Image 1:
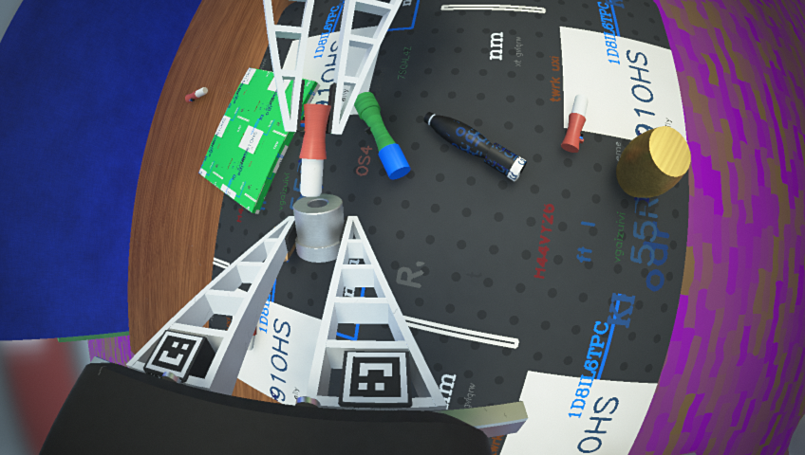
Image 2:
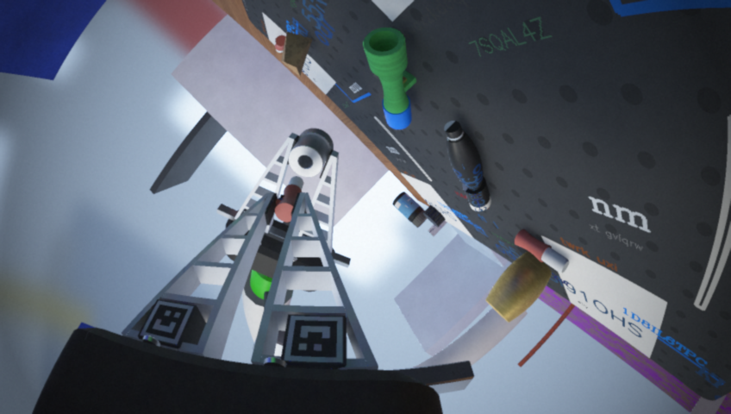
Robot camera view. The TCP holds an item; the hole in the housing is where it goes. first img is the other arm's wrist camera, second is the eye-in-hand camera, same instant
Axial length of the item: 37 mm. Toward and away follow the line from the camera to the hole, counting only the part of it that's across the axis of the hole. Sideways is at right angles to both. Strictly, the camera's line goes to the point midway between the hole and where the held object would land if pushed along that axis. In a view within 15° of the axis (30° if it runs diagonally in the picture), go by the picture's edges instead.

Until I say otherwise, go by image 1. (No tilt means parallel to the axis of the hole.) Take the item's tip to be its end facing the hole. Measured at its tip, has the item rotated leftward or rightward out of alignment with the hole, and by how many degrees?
Leftward, 8°
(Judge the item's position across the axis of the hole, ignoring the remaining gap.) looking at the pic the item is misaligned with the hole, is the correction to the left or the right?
to the right
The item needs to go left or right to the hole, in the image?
Right
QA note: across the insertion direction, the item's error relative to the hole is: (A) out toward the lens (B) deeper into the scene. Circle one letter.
A
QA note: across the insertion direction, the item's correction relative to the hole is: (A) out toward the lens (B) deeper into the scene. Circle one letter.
B
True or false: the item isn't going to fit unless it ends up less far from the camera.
False
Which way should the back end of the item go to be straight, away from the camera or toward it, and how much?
Toward the camera, 10 degrees.
